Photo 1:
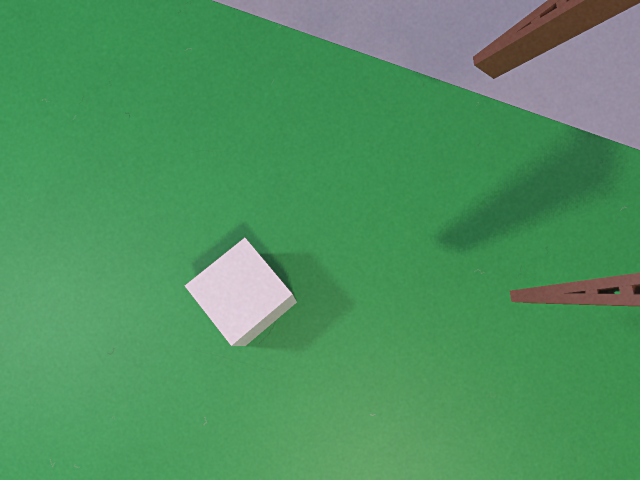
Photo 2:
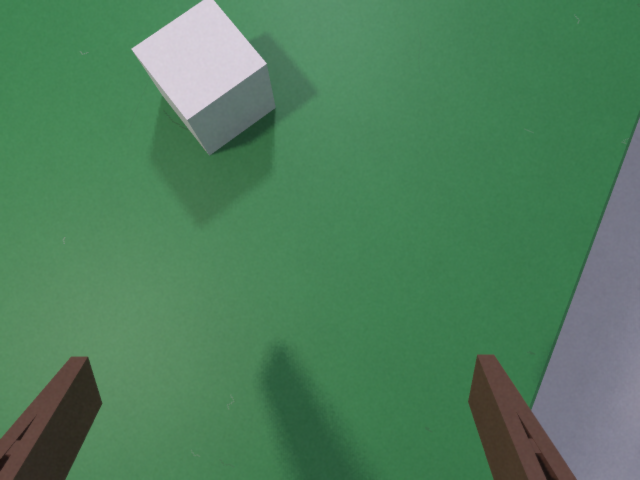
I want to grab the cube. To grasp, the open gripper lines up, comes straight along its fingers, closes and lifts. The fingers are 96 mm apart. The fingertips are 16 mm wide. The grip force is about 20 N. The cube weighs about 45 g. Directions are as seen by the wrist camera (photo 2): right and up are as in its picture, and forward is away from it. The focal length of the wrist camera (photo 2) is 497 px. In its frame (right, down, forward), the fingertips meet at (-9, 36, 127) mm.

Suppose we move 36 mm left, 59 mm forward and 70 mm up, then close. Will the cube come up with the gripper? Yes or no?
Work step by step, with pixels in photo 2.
Open fingertips: (71, 149) and (328, 147)
Their height above the table: 33 mm
Way in: clear.
Between the pads: nothing. They close 6 mm short of it.
Answer: No

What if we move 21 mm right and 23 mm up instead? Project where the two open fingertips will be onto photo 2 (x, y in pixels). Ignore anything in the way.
(177, 289) and (554, 287)

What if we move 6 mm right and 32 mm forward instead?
(159, 353) and (461, 352)
